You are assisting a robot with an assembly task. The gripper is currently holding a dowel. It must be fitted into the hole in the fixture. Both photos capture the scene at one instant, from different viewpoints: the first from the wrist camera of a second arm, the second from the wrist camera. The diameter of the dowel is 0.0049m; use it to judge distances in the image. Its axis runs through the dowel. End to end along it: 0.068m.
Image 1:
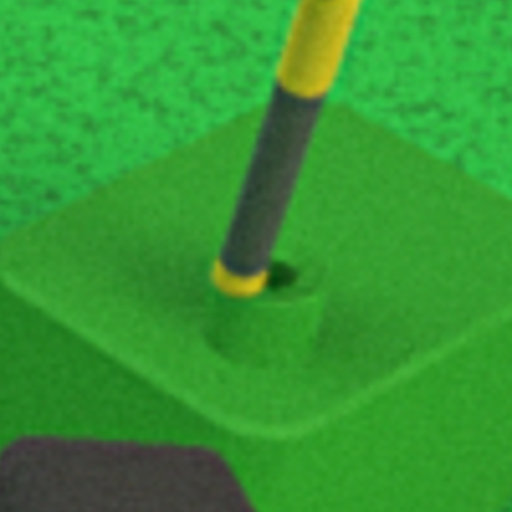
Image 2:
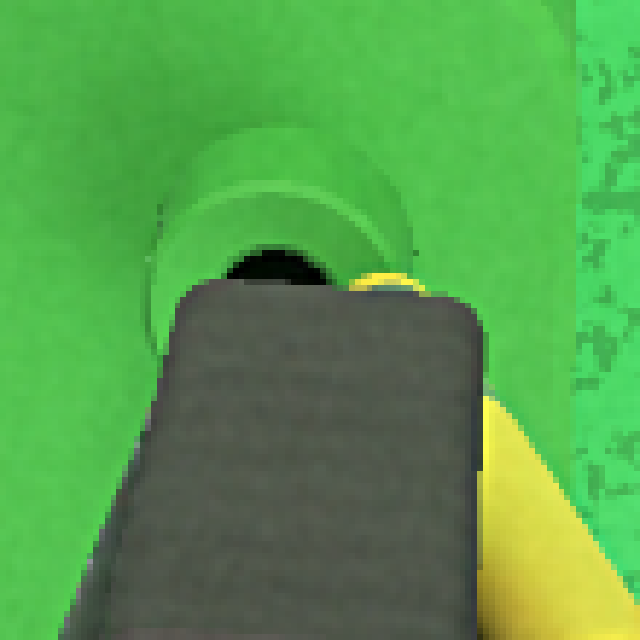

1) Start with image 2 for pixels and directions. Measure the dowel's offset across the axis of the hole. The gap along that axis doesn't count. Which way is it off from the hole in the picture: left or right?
Right
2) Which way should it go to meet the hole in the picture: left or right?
Left
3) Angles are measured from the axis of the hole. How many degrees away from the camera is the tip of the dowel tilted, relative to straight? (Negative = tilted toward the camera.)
12°
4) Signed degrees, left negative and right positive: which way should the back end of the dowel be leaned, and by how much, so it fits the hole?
-6°
